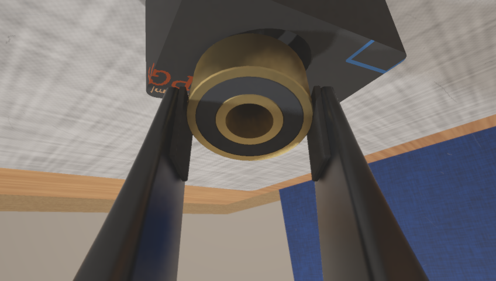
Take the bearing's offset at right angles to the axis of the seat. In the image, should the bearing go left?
No

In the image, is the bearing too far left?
Yes

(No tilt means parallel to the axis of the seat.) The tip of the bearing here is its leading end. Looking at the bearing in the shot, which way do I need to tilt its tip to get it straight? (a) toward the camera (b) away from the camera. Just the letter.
a

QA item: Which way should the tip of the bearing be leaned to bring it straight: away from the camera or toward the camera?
The tip should be leaned 22° toward the camera.

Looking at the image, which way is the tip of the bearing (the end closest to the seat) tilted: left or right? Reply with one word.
right

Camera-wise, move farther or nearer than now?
Farther

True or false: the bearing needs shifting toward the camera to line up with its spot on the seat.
False

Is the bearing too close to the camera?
Yes.
